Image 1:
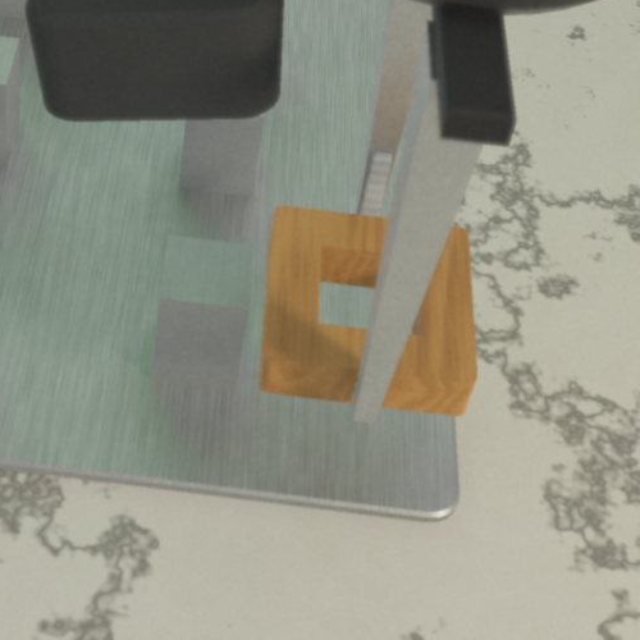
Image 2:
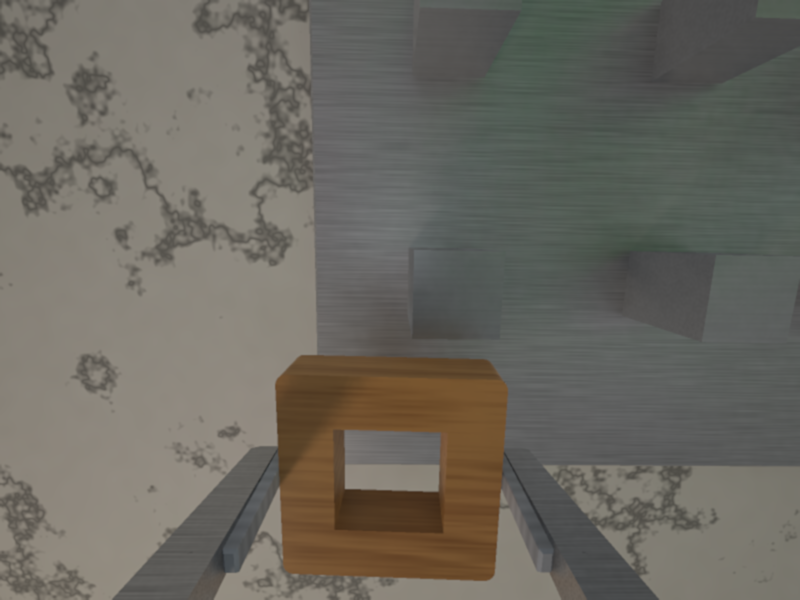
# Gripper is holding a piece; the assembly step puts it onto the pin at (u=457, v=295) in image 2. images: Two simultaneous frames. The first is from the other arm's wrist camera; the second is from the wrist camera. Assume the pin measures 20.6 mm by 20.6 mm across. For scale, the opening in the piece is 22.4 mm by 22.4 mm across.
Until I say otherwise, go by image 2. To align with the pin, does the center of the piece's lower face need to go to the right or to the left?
right
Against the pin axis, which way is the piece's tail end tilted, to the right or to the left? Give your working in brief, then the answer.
Leading end at (392, 447)
10 mm back along its center line: (390, 475)
If it were straight, that would be at (392, 475)
The difference has a component of 1.9 px to the left
At about 4.84 px/mm, that's 1.9 / 4.84 = 0.4 mm
Its tail end leans asin(0.4 / 10) = 2° that way, so its leading end points to the right
So: left
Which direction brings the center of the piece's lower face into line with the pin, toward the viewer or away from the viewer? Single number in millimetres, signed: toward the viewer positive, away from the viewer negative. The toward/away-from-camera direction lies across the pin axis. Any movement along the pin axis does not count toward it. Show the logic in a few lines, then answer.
Image 2: leading end at (392, 447), pin at (457, 295)
Image 1: leading end at (362, 324), pin at (208, 271)
Let g be the gap along the axis, d the offset away from image 2's camera, and s the offset to the right in image 2
s ≈ -22.8 mm
In image 2 it looks 12.0 mm out along the axis: 0.24 g + 0.78 d + 0.57 s = 12.0
In image 1 it looks -7.3 mm out along the axis: 0.69 g + 0.19 d + 0.7 s = -7.3
Solving: g = 4.1 mm, d = 30.8 mm
So: 30.8
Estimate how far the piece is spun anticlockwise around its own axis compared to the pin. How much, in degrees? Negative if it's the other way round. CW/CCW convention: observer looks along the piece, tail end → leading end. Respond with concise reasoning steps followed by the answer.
Across its leading end, its midline runs from (298, 444) to (487, 450)
Matched to the pin, that would run from (298, 444) to (487, 450)
So it's rolled about 0°
So: 0
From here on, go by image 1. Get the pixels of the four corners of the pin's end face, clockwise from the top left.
(168, 234), (254, 245), (249, 308), (159, 297)
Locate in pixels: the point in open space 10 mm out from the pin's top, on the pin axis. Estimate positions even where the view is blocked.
(211, 241)
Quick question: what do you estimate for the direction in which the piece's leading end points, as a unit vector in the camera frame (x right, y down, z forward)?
[-0.07, 0.70, 0.71]
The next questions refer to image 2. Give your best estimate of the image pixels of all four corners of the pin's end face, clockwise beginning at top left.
(414, 249), (505, 251), (499, 339), (412, 338)
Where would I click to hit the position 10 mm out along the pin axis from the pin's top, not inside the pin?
(466, 303)
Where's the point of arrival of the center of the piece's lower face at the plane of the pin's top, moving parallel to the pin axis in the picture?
(392, 437)
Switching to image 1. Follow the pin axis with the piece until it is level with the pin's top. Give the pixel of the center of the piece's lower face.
(359, 336)
